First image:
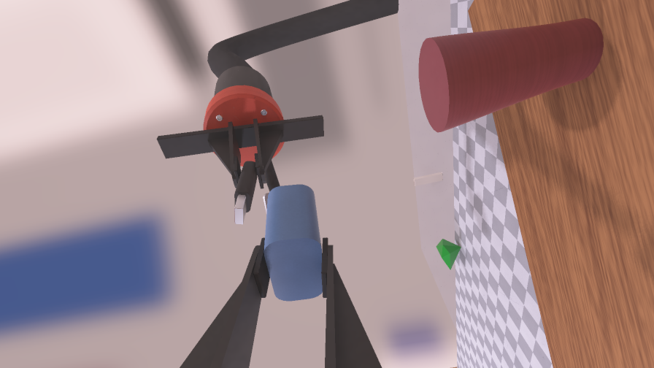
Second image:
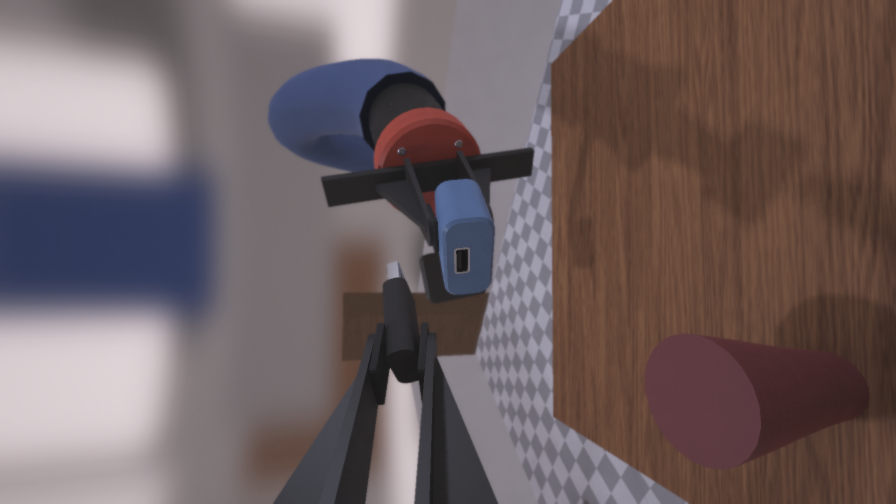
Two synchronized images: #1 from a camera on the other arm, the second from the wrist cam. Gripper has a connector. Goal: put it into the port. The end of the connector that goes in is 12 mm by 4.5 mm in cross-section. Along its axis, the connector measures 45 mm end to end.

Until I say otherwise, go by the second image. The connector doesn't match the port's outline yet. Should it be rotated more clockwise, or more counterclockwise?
It should be rotated more clockwise.
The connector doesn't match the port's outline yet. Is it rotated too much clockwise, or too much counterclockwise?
It's rotated too much counterclockwise.
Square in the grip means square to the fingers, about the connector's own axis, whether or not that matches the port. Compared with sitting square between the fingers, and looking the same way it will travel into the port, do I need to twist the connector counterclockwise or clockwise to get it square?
clockwise
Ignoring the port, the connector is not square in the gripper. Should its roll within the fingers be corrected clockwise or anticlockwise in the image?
Clockwise
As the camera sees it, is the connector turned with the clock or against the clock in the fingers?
against
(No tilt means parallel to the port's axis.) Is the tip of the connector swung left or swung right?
It's swung left.
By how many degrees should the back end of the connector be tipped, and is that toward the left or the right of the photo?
3°, toward the left.
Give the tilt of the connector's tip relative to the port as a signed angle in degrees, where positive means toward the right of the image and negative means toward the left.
-3°
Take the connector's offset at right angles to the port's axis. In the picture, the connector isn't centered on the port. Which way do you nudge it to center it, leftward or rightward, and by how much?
Rightward, 27.3 mm
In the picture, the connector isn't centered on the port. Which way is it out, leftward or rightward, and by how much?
Leftward, 27.3 mm
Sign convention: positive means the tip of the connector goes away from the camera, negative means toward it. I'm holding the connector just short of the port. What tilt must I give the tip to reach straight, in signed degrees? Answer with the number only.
-2
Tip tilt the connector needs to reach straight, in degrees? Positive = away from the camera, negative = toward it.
-2°
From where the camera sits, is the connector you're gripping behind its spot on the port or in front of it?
In front
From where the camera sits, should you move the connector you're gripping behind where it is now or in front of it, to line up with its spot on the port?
Behind
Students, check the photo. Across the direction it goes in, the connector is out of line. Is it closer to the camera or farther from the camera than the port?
Closer
